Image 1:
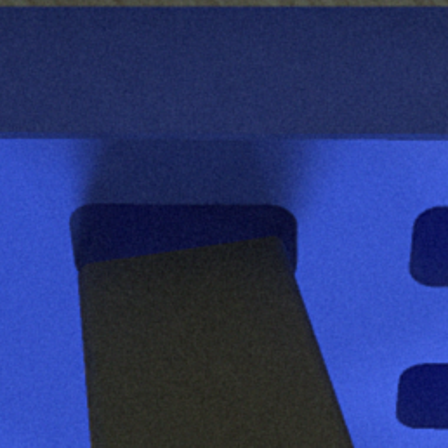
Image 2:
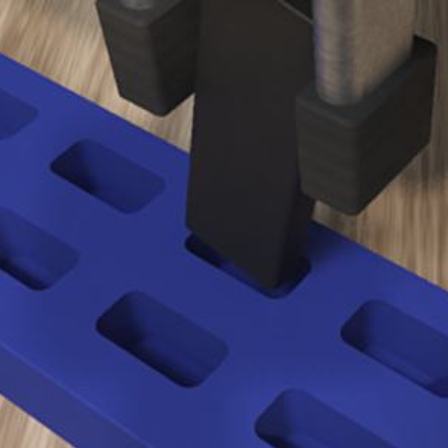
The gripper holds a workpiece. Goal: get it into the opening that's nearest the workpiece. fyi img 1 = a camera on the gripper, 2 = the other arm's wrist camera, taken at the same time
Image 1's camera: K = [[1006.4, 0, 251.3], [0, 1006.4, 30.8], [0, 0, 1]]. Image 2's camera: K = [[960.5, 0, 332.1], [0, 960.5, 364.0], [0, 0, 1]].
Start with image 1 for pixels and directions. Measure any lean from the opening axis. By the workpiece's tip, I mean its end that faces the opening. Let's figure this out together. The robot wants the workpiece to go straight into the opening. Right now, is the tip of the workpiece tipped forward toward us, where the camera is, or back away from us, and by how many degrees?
Back away from us, 3 degrees.

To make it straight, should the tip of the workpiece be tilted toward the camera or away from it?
The tip should be tilted 3° toward the camera.

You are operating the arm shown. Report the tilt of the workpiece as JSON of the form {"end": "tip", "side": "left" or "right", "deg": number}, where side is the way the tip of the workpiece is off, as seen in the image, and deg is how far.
{"end": "tip", "side": "left", "deg": 13}

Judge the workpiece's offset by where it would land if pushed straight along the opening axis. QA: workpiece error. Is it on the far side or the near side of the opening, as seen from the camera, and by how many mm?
Far side, 1 mm

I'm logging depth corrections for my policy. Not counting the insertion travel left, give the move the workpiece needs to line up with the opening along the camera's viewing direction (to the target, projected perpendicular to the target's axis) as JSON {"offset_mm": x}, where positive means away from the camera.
{"offset_mm": -1}
